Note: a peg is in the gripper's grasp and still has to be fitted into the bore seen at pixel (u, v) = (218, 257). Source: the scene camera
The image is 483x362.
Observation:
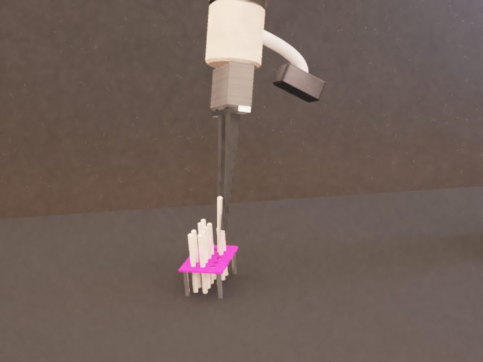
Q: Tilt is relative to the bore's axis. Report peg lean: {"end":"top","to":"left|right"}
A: {"end":"top","to":"right"}

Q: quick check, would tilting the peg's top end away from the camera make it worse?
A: no

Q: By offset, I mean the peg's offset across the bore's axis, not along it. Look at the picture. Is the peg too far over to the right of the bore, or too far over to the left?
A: right

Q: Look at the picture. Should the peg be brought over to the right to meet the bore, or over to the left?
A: left
